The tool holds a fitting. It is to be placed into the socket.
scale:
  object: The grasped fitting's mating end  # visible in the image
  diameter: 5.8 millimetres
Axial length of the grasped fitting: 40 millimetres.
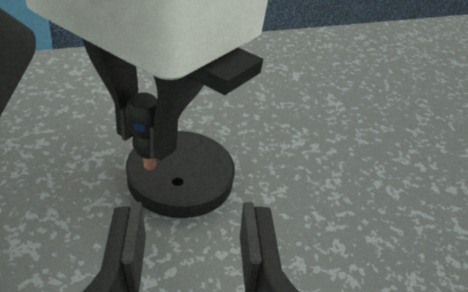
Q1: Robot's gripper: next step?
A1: Tilt the fitting's back end 2.8° right and 3.4° away from the camera, pivoting on its leading end. Shift the fitting 13.9 mm right and 4.9 mm away from the camera. Then slide it straight in.
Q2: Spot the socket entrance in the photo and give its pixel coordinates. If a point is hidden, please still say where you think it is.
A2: (177, 181)
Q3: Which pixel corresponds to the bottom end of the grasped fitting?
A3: (150, 167)
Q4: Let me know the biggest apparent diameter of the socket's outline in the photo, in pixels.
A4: 12 px
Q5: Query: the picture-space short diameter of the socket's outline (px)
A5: 8 px
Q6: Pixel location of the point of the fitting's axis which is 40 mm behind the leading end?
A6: (143, 101)
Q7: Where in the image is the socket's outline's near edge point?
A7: (177, 185)
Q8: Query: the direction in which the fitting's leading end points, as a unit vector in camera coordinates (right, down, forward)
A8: [-0.02, 0.63, 0.78]
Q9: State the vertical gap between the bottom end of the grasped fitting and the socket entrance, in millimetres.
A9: 14.5 mm
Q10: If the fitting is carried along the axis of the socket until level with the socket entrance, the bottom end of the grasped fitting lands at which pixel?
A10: (150, 188)
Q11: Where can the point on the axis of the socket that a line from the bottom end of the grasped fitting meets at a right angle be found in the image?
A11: (178, 161)
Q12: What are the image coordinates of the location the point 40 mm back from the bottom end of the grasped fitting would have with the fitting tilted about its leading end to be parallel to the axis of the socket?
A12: (148, 98)
